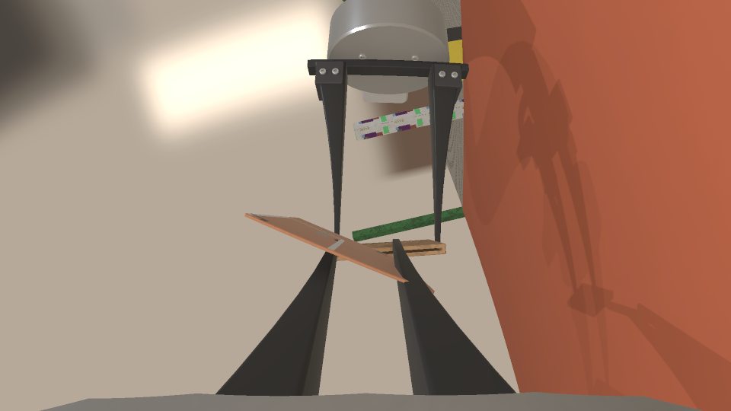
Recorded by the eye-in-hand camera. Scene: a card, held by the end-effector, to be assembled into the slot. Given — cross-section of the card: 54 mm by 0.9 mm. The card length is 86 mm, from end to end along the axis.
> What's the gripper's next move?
Roll the card 26 degrees counterclockwise, as seen from its tail end. Move the card 17.4 mm right and 6.2 mm down in the image. Then push it straight in.
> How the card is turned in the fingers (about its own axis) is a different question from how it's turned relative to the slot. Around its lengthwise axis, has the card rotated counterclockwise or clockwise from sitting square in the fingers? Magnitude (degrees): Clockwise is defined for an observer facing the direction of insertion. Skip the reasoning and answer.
23 degrees clockwise
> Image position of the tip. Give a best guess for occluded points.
(350, 240)
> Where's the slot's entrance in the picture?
(386, 252)
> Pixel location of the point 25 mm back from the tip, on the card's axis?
(348, 242)
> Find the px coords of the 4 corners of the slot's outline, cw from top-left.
(332, 254), (440, 247), (440, 250), (332, 257)
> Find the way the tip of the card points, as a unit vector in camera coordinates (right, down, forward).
[0.00, 0.04, 1.00]
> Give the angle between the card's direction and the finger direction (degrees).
18
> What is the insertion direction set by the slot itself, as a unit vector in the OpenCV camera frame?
[0.00, 0.04, 1.00]
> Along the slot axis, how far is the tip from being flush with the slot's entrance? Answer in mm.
Can't tell exactly when looking along the axis: about 0 to 19 mm. A look from the side would settle it.
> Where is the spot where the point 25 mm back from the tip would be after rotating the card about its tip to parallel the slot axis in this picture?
(348, 242)
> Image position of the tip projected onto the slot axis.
(387, 253)
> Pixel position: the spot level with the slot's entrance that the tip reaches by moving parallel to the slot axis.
(350, 240)
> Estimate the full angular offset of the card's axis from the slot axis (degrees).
0
